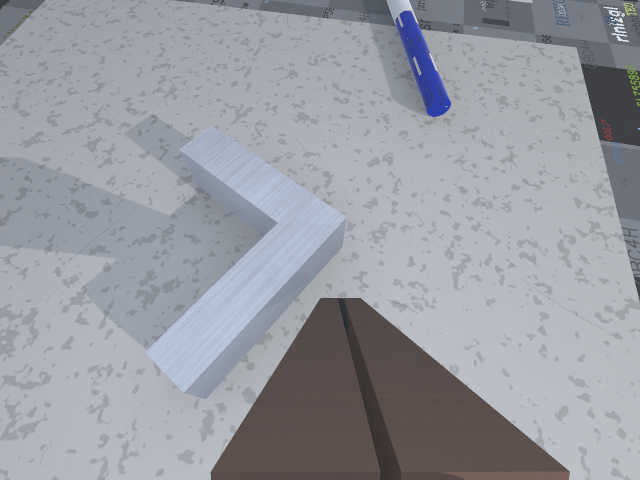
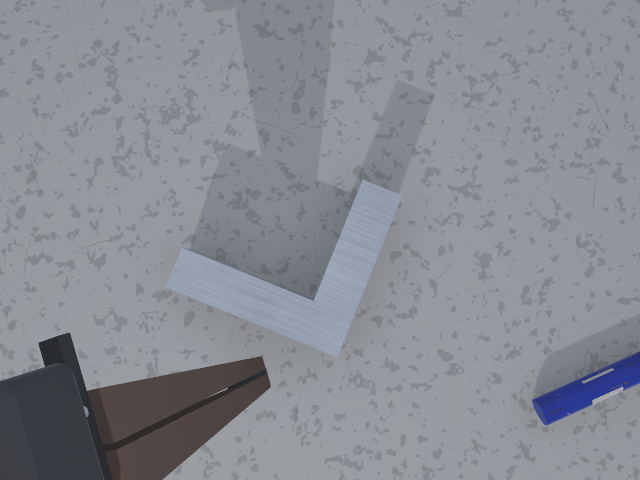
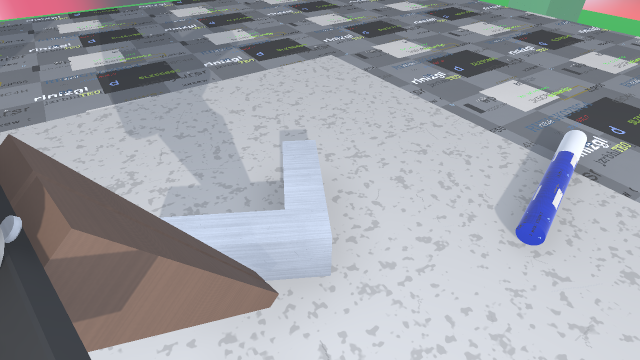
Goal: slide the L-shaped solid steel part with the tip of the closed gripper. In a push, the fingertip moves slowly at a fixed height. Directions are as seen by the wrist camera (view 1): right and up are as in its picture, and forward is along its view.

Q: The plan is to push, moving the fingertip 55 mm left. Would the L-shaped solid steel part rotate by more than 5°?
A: Yes

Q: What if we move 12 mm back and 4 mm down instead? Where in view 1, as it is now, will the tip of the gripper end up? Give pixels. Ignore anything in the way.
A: (341, 320)

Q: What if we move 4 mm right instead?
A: (350, 304)

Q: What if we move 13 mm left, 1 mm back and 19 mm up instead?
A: (310, 261)

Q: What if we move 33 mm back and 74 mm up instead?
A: (345, 110)

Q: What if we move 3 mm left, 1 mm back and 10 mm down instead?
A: (333, 326)

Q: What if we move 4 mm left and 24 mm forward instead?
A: (328, 295)
